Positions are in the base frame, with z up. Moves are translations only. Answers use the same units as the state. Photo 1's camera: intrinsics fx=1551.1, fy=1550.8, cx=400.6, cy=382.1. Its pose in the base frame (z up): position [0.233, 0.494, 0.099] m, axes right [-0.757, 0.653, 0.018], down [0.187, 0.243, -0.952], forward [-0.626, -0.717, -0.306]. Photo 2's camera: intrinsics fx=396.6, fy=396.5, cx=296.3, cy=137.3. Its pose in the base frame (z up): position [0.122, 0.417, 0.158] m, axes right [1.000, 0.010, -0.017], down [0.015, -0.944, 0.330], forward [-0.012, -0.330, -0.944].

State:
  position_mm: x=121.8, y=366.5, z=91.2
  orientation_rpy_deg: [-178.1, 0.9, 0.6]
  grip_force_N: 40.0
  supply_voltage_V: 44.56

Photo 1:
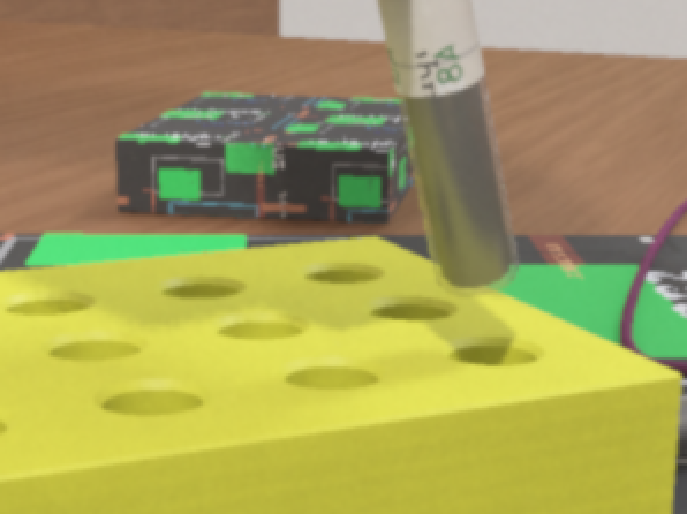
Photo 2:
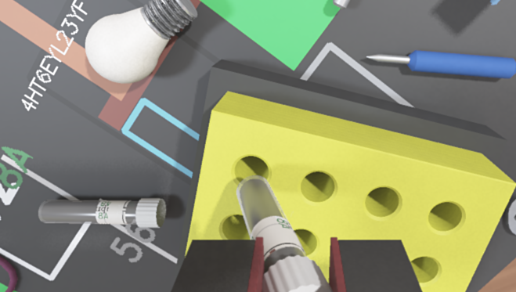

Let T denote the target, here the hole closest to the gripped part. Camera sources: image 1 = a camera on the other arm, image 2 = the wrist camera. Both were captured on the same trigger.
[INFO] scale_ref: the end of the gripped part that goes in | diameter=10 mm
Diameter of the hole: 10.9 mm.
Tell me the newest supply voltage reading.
44.56 V
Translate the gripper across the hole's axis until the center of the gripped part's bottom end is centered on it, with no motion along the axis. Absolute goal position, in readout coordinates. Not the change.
x=120.2, y=367.8, z=91.2
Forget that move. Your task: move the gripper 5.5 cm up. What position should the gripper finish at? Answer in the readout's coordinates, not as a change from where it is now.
x=121.8, y=366.5, z=146.2
